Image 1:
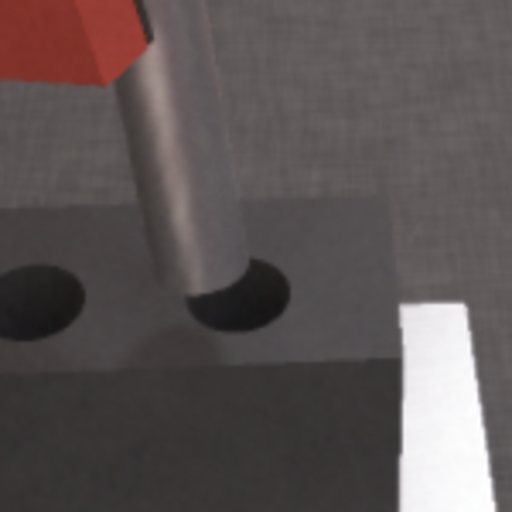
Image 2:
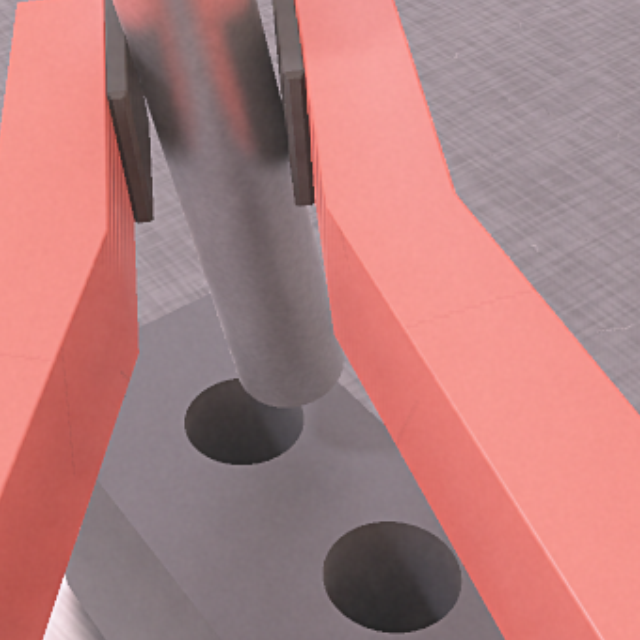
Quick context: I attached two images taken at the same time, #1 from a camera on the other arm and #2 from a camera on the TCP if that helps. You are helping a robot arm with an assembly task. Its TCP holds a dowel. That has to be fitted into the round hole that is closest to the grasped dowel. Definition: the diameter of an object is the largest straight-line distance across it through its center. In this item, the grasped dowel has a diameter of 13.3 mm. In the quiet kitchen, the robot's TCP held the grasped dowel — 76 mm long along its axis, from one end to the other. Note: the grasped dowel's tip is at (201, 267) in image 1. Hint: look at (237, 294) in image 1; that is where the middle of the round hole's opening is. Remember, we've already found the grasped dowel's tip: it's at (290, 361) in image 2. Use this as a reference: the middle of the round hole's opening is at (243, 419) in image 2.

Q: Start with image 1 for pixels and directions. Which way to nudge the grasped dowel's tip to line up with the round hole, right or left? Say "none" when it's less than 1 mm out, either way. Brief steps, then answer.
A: Leading end at (201, 267), round hole at (237, 294)
Gap along the axis ≈ 10.7 mm
Pushed straight in, it lands at (206, 319)
Its miss has a component of 33.2 px left
Scale that way ≈ 6.95 px/mm
Offset = 33.2 / 6.95 = 4.8 mm
=> Right

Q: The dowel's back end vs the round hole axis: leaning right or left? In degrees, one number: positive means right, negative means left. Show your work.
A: Leading end at (201, 267)
30 mm back along its center line: (164, 74)
If it were straight, that would be at (185, 98)
The difference has a component of 18.8 px left
At about 7.94 px/mm, that's 18.8 / 7.94 = 2.4 mm
Its back end leans asin(2.4 / 30) = 5° that way, so its leading end points right
=> -5

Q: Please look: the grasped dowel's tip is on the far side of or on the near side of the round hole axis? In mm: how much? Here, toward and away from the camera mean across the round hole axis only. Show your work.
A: Image 1: leading end at (201, 267), round hole at (237, 294)
Image 2: leading end at (290, 361), round hole at (243, 419)
Let g be the gap along the axis, d the offset away from image 1's camera, and s the offset to the right in image 1
s ≈ -4.8 mm
In image 1 it looks 4.1 mm out along the axis: 0.7 g + 0.72 d + 0.01 s = 4.1
In image 2 it looks 6.5 mm out along the axis: 0.7 g - 0.39 d + 0.59 s = 6.5
Solving: g = 10.7 mm, d = -4.7 mm
=> Near side, 4.7 mm

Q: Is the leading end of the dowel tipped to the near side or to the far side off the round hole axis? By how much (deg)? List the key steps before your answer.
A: If it were straight, the dowel would be seen about 45° from end-on
It's seen about 57° from end-on
Its back end leans 57 - 45 = 12° to the far side, so its leading end points to the near side
=> Near side, 12°
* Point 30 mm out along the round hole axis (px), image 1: (225, 137)
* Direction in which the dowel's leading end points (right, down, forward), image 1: [0.09, 0.85, 0.52]
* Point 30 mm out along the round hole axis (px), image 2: (223, 238)
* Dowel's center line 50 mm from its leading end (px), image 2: (206, 73)
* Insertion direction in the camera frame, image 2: [0.14, 0.83, 0.53]
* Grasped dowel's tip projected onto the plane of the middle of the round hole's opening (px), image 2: (295, 423)
